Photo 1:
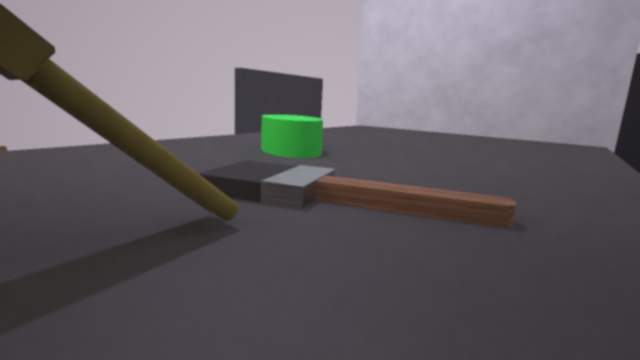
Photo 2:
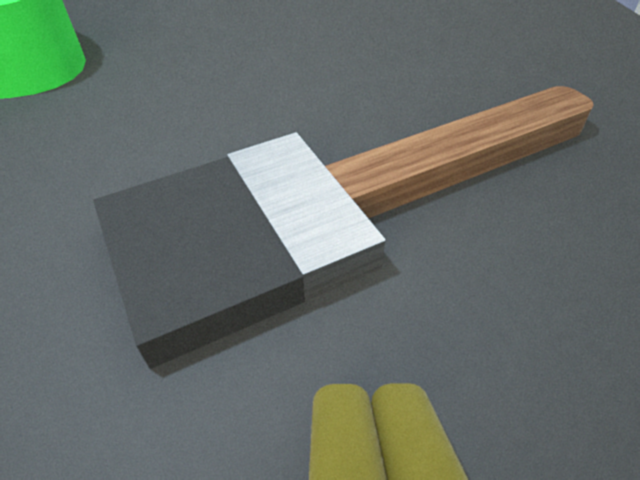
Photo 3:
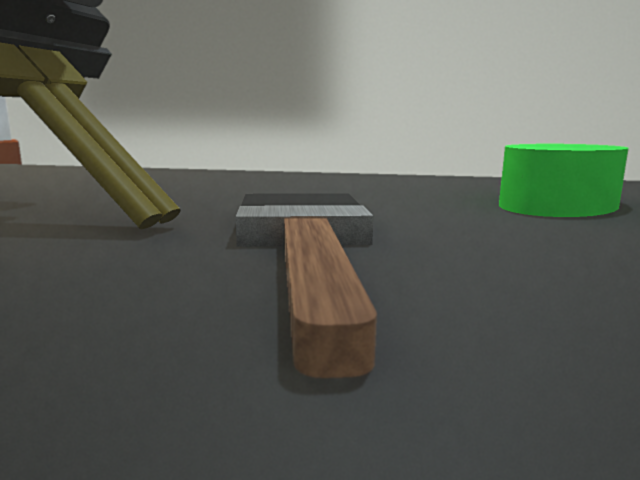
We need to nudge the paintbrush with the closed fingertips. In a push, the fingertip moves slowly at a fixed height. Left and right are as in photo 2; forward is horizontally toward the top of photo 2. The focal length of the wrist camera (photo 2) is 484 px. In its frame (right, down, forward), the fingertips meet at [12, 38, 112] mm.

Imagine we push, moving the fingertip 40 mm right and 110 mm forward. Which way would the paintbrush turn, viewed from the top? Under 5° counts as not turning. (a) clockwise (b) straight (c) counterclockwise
c
